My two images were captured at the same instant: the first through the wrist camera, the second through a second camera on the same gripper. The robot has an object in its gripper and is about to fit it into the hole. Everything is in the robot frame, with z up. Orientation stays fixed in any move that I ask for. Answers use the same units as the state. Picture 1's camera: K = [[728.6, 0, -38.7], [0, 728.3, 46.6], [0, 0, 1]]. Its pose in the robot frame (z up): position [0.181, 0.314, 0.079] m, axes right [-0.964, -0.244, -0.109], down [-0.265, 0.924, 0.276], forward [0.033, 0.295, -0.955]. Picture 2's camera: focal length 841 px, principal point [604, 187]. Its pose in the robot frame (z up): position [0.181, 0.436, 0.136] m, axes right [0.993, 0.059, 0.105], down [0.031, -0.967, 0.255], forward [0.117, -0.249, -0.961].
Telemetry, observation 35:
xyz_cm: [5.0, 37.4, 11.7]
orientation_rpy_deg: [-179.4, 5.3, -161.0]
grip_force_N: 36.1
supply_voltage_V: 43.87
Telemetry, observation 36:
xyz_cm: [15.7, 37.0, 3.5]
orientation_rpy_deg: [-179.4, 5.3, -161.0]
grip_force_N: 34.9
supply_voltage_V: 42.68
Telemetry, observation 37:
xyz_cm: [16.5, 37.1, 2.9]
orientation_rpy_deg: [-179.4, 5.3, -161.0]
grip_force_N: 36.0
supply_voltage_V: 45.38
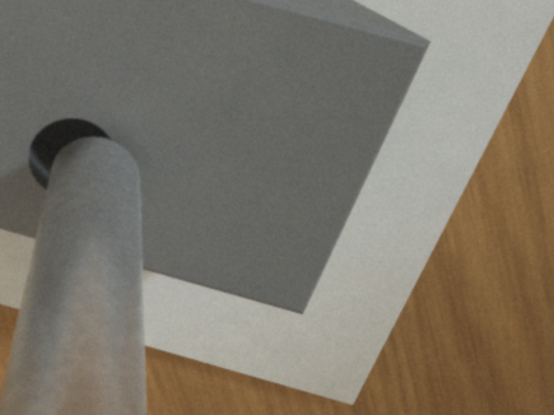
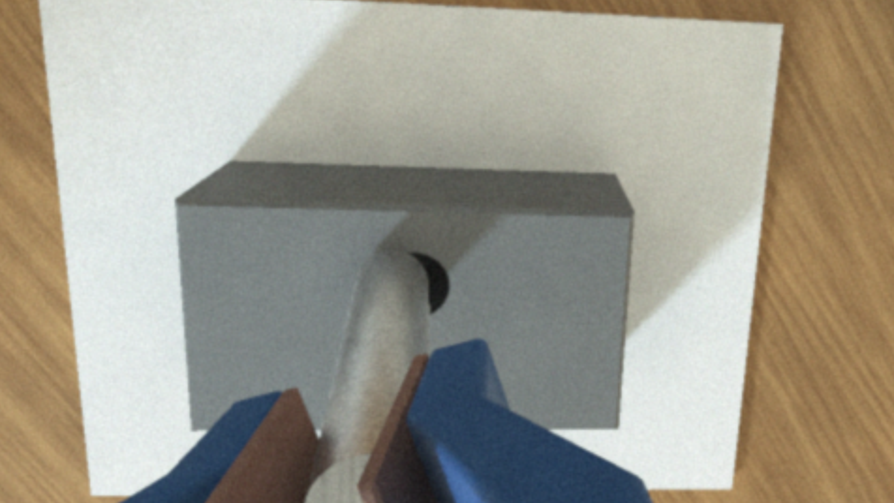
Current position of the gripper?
[16.5, 37.1, 2.9]
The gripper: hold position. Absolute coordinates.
[16.5, 37.1, 2.9]
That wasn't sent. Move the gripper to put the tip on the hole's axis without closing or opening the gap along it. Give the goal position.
[16.9, 37.0, 2.9]
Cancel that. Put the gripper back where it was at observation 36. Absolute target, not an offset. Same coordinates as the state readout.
[15.7, 37.0, 3.5]
